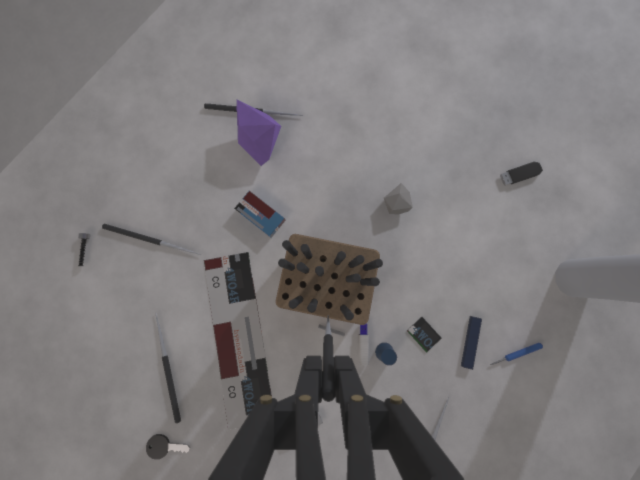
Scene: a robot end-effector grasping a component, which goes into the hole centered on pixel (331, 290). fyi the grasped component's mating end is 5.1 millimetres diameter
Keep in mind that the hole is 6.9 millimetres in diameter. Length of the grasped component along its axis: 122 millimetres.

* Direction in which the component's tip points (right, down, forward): [0.02, -0.09, 1.00]
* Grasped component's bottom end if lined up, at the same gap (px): [332, 291]
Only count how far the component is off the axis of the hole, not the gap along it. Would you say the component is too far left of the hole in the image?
Yes
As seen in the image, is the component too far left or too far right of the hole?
Too far left
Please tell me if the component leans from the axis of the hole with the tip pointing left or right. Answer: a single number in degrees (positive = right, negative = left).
1
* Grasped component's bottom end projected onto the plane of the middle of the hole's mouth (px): [327, 312]
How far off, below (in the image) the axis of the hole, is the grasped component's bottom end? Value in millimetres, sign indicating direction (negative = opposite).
20.1
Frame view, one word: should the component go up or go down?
up
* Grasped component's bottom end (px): [328, 315]
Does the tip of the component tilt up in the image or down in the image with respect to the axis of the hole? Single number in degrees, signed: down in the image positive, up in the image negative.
-12
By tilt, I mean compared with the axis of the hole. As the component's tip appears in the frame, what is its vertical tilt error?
Tip tilted up
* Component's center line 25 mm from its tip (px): [328, 326]
